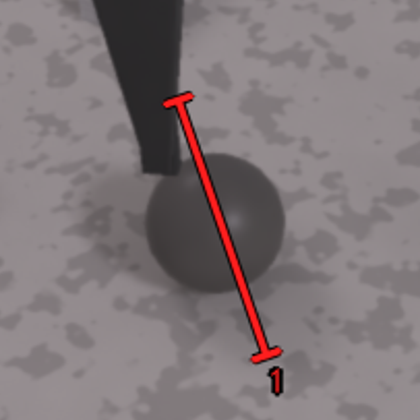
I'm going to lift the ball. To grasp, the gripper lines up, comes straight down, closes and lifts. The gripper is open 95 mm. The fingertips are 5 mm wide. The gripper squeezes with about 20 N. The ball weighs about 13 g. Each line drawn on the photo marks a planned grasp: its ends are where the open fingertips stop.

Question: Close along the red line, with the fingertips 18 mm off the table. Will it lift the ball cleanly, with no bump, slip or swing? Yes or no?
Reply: Yes
